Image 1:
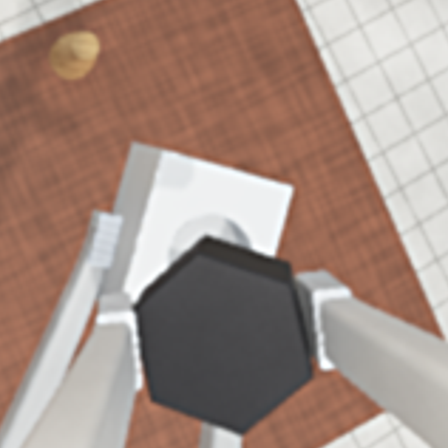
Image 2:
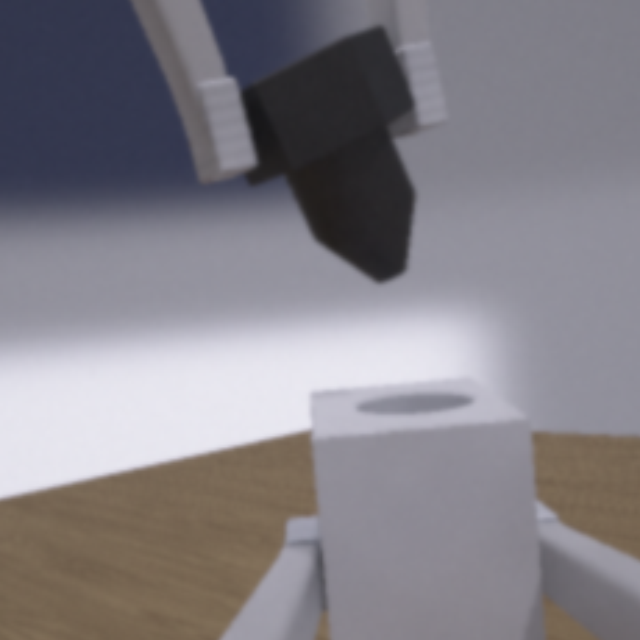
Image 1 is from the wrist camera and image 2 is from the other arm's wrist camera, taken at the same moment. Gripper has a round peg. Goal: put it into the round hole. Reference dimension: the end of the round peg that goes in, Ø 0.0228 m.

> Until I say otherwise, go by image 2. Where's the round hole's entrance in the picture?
(414, 401)

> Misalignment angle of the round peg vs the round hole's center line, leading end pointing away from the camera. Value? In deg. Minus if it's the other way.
12

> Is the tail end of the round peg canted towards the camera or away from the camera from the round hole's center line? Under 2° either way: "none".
Towards

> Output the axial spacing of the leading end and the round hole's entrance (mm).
26.9

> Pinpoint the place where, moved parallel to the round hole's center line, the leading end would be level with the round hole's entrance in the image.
(402, 403)

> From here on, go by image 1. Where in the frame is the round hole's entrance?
(212, 259)

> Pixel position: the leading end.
(233, 280)

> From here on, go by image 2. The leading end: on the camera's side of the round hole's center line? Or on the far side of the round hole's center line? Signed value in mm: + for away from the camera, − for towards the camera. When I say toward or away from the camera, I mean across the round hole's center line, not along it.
-1.0

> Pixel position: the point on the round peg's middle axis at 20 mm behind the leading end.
(351, 188)

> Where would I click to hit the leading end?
(391, 276)

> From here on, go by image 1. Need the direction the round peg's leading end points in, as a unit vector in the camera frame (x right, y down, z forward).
[0.23, -0.06, 0.97]

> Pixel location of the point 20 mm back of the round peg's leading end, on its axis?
(228, 304)

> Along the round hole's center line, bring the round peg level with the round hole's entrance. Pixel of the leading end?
(202, 259)

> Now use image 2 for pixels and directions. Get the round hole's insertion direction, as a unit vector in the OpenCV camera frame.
[0.09, 0.99, 0.09]
